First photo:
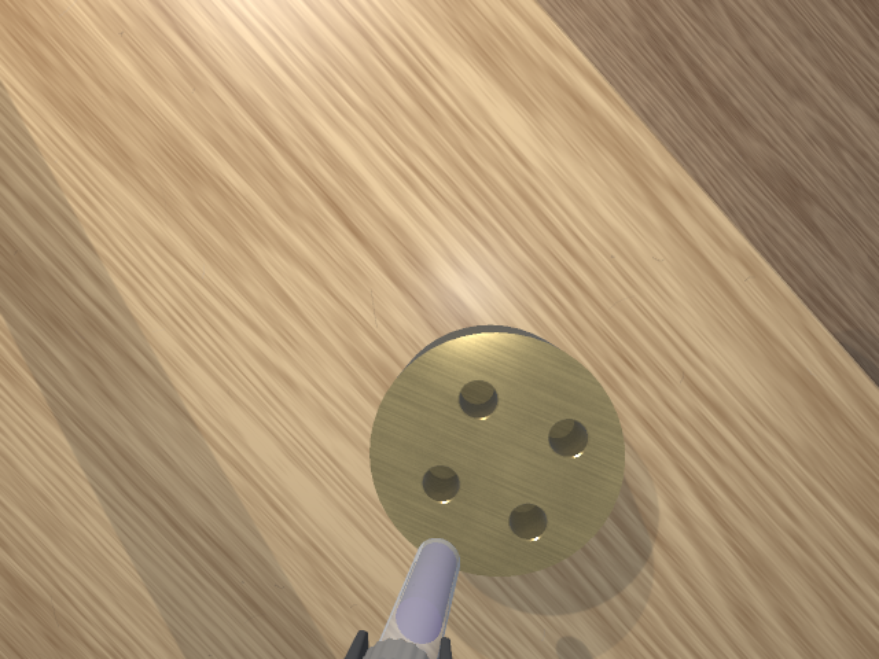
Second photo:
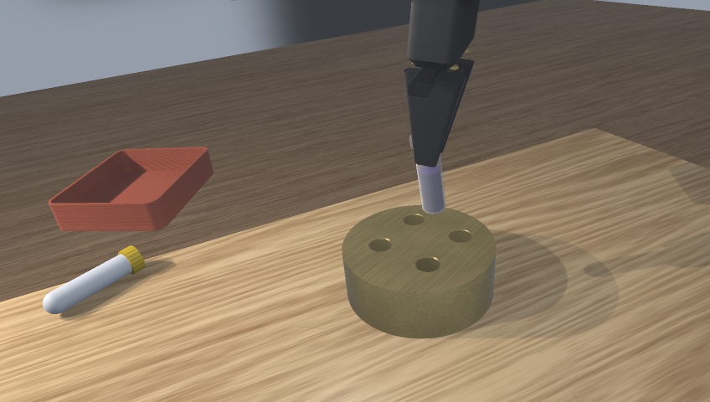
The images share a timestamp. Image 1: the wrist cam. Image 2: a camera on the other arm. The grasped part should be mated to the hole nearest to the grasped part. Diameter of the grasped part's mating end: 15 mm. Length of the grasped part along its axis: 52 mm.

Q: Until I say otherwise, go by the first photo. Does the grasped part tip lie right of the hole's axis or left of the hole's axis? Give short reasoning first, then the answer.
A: Leading end at [438, 558], hole at [440, 484]
Gap along the axis ≈ 43.5 mm
Pushed straight in, it lands at [445, 494]
Its miss has a component of 5.8 px right
Scale that way ≈ 2.26 px/mm
Offset = 5.8 / 2.26 = 2.6 mm
=> right
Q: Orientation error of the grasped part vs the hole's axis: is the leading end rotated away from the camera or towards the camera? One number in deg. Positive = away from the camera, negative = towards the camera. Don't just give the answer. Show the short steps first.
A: If it were straight, the grasped part would be seen about 35° from end-on
It's seen about 33° from end-on
Its tail end leans 35 - 33 = 2° towards the camera, so its leading end points away from the camera
=> 2
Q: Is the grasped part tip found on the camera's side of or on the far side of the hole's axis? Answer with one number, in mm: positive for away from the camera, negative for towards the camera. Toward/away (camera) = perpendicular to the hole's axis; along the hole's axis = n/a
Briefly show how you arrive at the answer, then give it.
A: The first photo: leading end at [438, 558], hole at [440, 484]
The second photo: leading end at [434, 208], hole at [427, 264]
Let g be the gap along the axis, d the offset away from the first photo's camera, and s the offset to the right in the first photo
s ≈ 2.6 mm
In the first photo it looks 23.2 mm out along the axis: 0.45 g + 0.89 d - 0.01 s = 23.2
In the second photo it looks 35.5 mm out along the axis: 0.8 g - 0.19 d + 0.57 s = 35.5
Solving: g = 43.5 mm, d = 4.1 mm
=> 4.1
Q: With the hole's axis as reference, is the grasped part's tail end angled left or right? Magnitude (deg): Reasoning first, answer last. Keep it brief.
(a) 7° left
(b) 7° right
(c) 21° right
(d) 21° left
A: Leading end at [438, 558]
30 mm back along its center line: [417, 623]
If it were straight, that would be at [431, 631]
The difference has a component of 14.4 px left
At about 3.78 px/mm, that's 14.4 / 3.78 = 3.8 mm
Its tail end leans asin(3.8 / 30) = 7° that way, so its leading end points right
=> a
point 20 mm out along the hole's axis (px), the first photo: [437, 508]
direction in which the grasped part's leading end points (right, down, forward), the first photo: [0.19, -0.04, 0.98]
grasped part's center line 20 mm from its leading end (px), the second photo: [431, 182]
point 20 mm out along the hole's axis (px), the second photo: [427, 239]
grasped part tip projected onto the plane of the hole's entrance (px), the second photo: [435, 263]
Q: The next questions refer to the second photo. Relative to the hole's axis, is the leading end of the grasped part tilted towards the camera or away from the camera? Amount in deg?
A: 6° away
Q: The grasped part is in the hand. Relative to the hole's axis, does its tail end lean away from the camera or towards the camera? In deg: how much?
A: 6° towards
